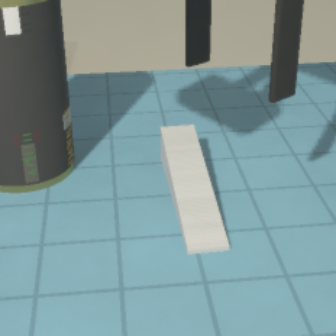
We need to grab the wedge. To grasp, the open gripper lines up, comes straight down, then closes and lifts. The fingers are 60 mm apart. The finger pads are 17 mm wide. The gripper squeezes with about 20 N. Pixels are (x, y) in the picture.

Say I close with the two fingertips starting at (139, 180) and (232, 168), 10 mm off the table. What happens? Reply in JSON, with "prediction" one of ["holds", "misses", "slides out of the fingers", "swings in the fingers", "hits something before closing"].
{"prediction": "holds"}
